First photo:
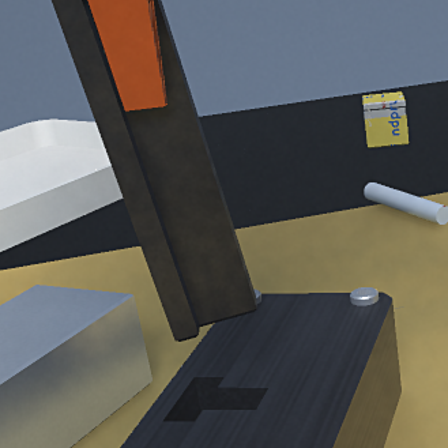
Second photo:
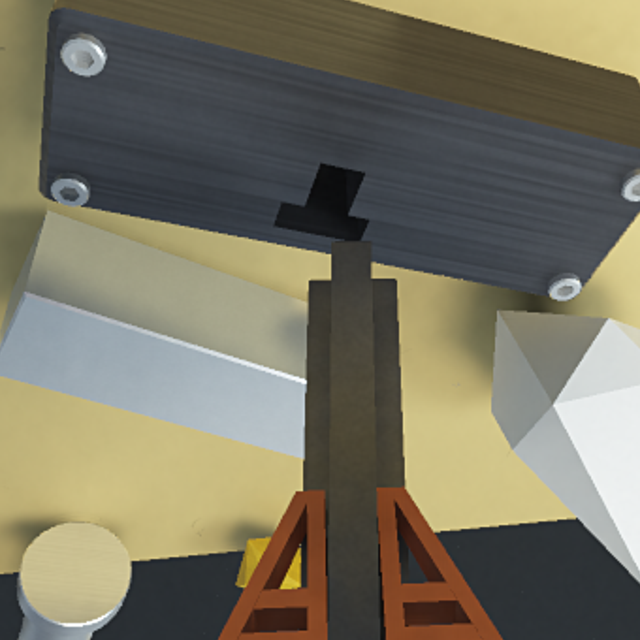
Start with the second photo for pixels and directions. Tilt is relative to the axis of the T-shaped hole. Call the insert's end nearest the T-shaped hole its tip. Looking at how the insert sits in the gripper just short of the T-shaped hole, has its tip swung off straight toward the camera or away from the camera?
Its tip has swung 8° toward the camera.
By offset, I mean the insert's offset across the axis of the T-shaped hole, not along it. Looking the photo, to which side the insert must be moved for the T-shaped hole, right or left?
Left
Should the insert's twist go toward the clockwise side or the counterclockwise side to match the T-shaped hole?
clockwise
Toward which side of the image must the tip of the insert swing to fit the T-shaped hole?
Left
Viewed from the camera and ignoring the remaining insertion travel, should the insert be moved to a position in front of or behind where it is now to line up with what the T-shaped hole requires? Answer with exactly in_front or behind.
behind
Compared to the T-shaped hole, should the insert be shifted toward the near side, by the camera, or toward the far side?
Toward the far side, 2.4 mm.
